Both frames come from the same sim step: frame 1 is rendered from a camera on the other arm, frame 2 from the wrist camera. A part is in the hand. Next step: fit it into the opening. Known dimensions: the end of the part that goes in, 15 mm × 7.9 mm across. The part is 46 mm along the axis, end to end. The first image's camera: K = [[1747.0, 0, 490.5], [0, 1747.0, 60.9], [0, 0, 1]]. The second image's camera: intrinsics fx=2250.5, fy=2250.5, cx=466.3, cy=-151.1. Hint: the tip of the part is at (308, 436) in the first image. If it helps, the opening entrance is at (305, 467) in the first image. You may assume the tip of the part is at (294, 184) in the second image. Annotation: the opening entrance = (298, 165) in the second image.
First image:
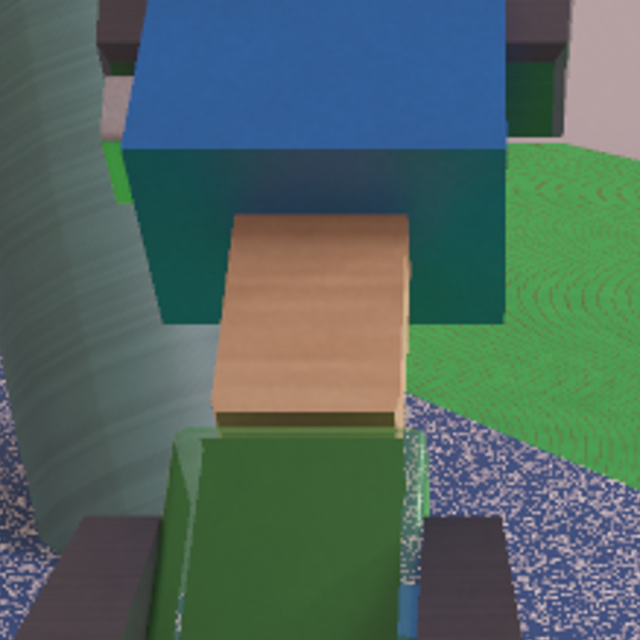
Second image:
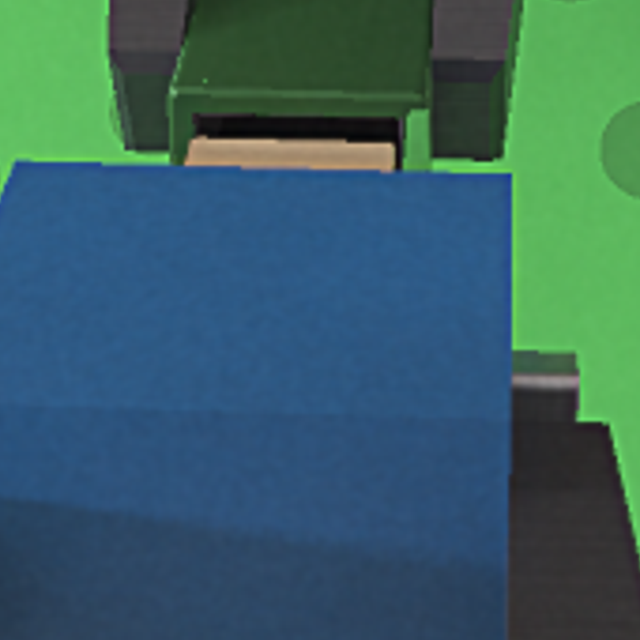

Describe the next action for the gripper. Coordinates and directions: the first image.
It's lined up and straight, so guide it straight in.

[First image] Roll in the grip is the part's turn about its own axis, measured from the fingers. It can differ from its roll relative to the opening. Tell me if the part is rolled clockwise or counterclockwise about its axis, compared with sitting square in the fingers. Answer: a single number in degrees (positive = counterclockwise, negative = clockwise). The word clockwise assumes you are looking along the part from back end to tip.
0

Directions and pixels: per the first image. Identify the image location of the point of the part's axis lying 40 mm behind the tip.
(337, 73)

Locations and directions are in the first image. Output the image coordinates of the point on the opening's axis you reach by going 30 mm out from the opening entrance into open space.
(329, 176)

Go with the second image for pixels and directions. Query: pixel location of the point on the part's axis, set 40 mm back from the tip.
(229, 534)

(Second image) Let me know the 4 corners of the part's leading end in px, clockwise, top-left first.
(197, 138), (389, 143), (389, 231), (200, 225)

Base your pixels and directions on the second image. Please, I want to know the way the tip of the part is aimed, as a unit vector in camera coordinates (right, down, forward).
[0.02, -0.37, 0.93]

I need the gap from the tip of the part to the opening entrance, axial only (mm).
2.9 mm

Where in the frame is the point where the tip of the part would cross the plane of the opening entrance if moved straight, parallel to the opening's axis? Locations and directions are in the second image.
(298, 165)

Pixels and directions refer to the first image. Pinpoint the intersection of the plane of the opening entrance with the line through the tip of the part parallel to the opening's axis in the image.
(305, 467)
